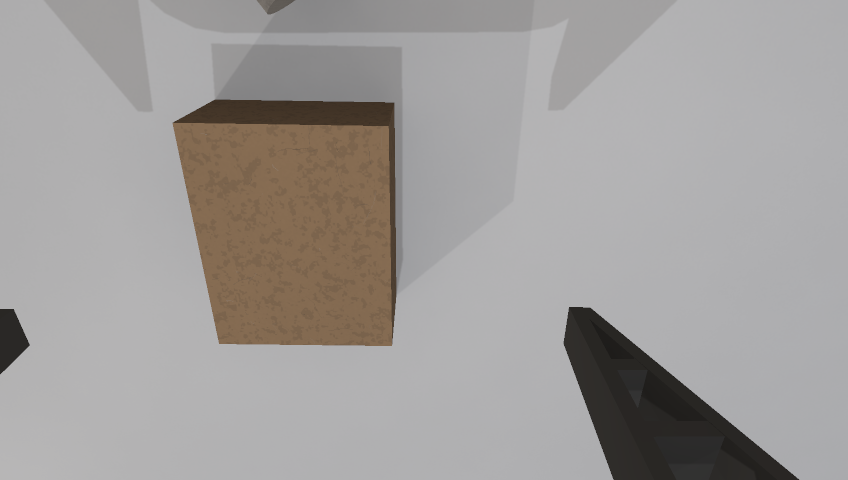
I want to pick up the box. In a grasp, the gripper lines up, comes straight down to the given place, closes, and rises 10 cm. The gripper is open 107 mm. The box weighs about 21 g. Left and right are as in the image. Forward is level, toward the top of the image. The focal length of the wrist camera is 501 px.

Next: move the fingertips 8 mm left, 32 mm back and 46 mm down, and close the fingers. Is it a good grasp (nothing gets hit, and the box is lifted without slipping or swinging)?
Yes
